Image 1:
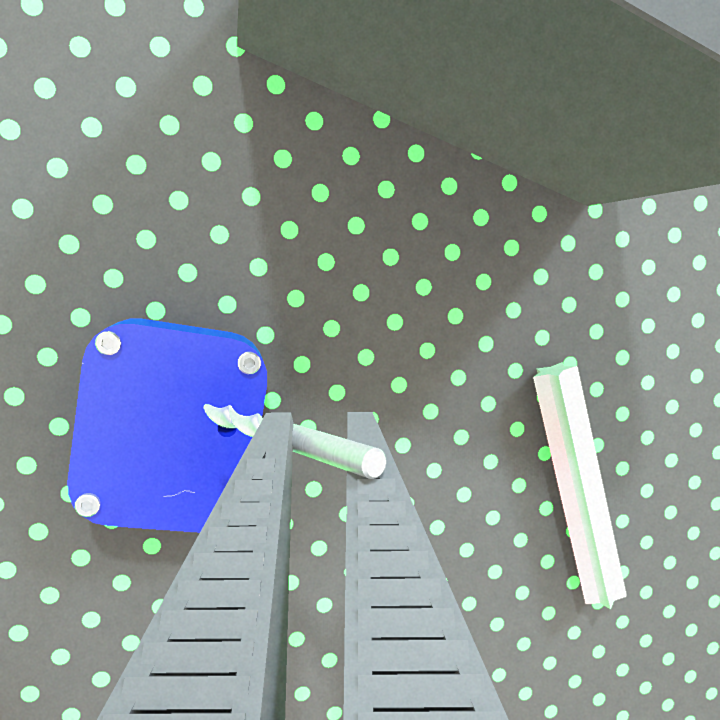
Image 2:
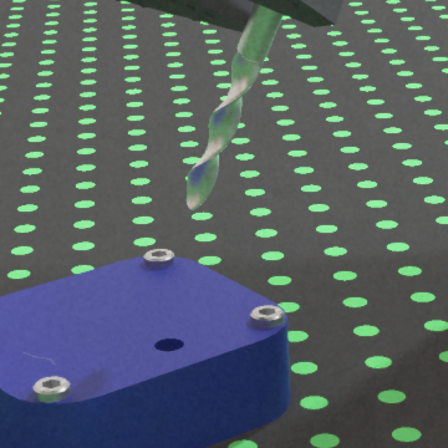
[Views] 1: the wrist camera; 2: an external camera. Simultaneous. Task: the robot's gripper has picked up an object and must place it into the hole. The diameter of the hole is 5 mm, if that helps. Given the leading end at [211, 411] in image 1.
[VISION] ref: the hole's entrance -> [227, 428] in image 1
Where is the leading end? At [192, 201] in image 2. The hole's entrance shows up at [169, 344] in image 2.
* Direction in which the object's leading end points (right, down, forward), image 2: [-0.31, 0.75, 0.59]
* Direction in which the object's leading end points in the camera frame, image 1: [-0.64, -0.08, 0.76]
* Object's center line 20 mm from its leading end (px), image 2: [229, 108]
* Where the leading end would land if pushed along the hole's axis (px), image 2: [199, 320]
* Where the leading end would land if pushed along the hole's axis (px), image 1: [213, 391]
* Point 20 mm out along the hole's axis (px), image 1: [227, 450]
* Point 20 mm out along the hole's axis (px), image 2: [161, 232]
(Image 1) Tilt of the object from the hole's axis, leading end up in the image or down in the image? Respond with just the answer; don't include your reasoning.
Down
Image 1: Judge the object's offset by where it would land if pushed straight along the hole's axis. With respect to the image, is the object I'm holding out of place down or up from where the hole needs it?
up
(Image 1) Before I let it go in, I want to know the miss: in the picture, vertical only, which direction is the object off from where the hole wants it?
Up
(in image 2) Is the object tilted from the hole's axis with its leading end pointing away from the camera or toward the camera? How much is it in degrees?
20 degrees away
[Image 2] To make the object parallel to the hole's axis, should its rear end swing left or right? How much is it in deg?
20 degrees left
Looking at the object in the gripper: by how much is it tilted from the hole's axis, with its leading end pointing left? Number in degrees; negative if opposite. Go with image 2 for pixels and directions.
20
